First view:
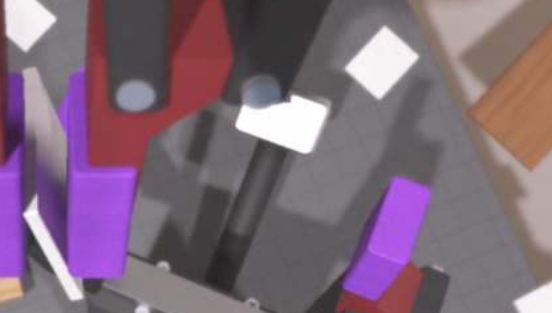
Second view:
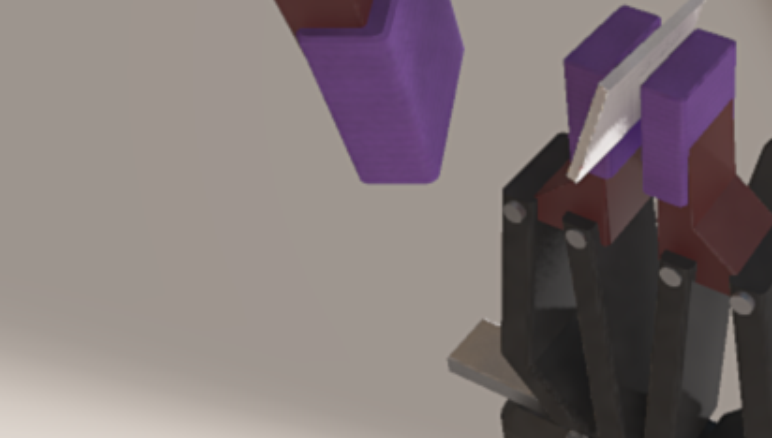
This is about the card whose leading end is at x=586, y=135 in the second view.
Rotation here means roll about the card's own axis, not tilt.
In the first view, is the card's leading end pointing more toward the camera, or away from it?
away

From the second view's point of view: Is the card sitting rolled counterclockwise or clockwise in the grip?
clockwise

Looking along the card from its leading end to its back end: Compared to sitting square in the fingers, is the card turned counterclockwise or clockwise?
clockwise
